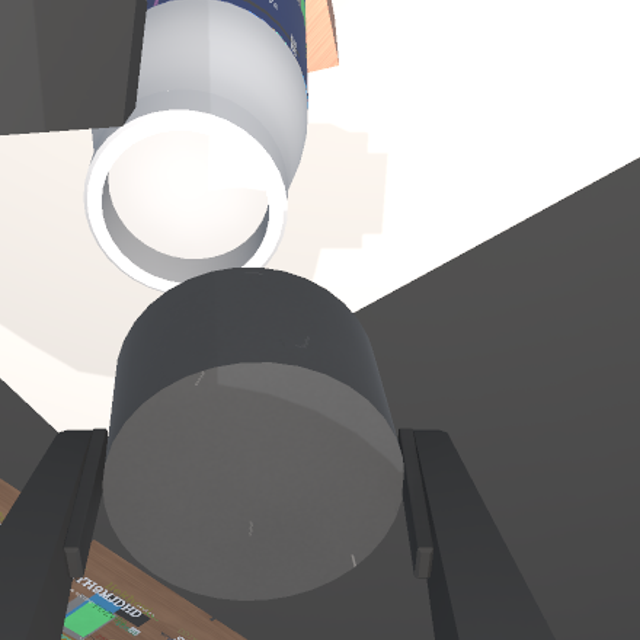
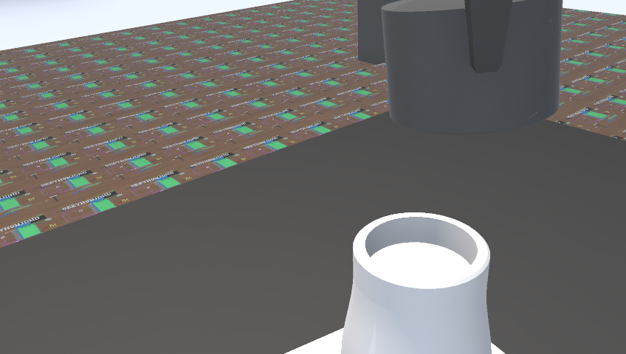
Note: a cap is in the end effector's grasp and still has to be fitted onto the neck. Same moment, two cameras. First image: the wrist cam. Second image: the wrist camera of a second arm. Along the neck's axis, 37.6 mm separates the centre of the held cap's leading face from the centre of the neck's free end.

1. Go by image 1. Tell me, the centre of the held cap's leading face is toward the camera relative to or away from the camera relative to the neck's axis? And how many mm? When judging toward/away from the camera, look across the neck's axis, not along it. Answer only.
away, 12 mm
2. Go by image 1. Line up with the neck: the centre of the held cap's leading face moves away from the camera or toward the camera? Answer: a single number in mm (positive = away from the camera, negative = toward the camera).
-12
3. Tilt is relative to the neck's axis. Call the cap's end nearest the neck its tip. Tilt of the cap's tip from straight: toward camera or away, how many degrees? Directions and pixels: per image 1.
Away, 6°
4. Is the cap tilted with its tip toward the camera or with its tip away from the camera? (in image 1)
It's tilted 6° with its tip away from the camera.
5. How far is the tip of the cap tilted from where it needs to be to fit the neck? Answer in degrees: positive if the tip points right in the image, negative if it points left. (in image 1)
-4°
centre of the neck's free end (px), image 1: (185, 211)
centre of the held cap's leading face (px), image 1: (246, 386)
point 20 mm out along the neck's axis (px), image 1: (176, 264)
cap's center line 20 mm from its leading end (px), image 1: (251, 452)
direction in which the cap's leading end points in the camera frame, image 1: [-0.07, -0.60, 0.80]
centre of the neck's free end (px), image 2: (420, 244)
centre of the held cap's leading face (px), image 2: (470, 108)
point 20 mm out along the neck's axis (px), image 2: (423, 184)
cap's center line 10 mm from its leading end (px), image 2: (470, 73)
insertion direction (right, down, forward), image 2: [0.04, 0.89, 0.45]
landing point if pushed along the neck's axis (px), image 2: (460, 222)
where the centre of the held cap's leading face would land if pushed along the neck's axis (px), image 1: (253, 273)
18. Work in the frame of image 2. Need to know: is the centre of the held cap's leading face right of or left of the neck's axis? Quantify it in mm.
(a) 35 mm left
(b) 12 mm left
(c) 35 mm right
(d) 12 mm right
d
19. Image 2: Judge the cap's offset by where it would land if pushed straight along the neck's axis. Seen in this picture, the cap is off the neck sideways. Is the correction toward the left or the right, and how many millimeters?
Toward the left, 12 mm
